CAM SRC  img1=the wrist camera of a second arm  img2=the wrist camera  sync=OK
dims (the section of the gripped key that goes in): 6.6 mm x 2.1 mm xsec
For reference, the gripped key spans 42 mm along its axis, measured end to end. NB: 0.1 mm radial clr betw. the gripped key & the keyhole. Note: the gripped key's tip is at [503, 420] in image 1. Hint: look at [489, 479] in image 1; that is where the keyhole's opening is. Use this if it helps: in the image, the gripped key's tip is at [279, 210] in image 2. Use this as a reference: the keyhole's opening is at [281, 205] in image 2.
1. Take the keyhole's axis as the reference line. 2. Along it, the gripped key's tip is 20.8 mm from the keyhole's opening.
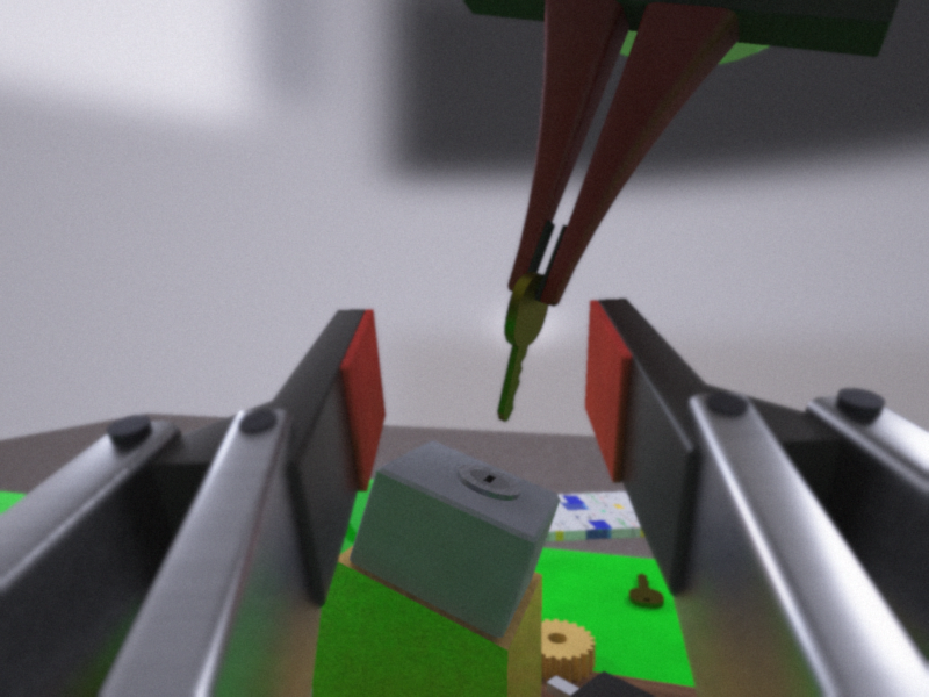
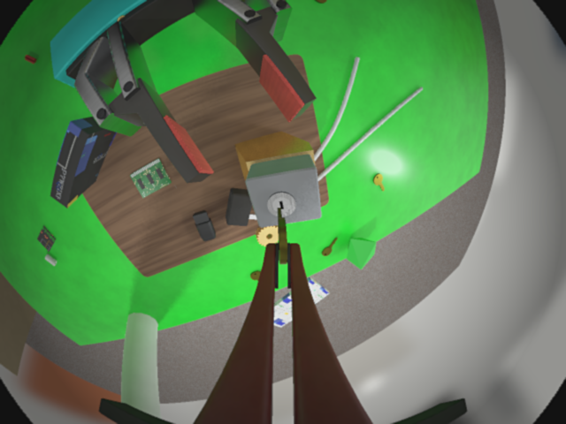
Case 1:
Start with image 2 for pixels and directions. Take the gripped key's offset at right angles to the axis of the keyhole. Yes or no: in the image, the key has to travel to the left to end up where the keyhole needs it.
No
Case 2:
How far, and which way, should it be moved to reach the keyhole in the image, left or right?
1.7 mm right
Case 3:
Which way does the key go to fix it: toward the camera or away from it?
Away from the camera, 9.4 mm.
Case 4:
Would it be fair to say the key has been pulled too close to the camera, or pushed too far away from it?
pulled
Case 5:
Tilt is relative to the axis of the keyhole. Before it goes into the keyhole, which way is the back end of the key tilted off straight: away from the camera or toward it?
The back end is tilted 9° toward the camera.
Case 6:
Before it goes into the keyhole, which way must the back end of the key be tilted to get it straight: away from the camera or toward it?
The back end must be tilted 9° away from the camera.
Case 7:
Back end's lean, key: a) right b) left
a
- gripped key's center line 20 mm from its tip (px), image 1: [518, 352]
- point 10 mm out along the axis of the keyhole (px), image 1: [500, 448]
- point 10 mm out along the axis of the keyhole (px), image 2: [281, 213]
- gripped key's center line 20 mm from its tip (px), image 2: [280, 227]
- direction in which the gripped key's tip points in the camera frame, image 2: [-0.06, -0.43, 0.90]
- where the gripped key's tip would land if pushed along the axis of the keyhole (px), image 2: [278, 193]
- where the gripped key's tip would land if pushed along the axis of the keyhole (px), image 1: [480, 487]
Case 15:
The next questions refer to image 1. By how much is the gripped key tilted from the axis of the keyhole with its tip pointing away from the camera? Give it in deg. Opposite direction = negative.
+7
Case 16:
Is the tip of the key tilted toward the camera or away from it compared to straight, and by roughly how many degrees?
Away from the camera, 7°
